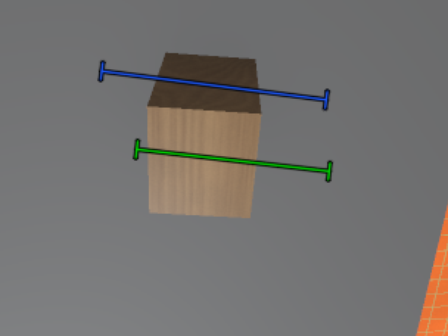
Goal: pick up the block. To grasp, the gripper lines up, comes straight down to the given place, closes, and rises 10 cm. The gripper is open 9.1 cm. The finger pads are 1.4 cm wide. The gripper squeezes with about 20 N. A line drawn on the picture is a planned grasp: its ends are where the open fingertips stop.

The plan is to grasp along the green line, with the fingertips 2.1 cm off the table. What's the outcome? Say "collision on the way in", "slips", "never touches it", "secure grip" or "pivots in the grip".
secure grip
